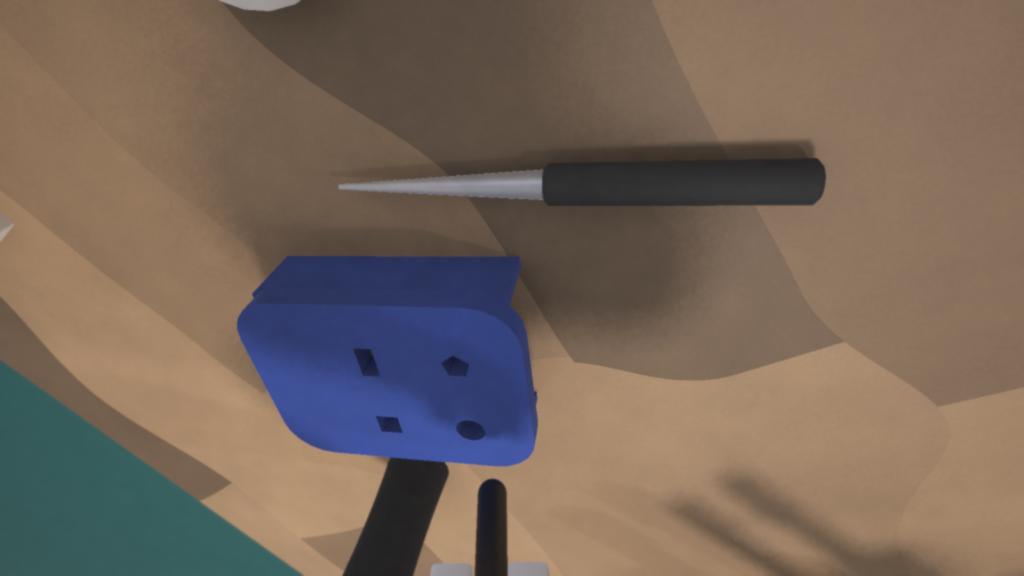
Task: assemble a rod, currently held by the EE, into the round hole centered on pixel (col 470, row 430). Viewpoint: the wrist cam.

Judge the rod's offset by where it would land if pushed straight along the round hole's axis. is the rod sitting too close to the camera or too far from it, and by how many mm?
too far from the camera, 2.0 mm
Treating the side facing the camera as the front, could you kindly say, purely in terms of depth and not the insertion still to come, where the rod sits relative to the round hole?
Behind it
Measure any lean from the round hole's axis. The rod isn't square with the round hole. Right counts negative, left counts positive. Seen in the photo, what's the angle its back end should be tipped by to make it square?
10.5°
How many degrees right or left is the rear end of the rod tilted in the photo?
10.5° right.
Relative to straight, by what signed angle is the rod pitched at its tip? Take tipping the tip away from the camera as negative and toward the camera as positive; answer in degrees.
-5.4°
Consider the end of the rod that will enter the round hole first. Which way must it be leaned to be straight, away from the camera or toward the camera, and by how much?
Toward the camera, 5.4°
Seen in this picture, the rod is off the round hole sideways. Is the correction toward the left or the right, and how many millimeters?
Toward the left, 8.5 mm
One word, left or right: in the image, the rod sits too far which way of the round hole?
right
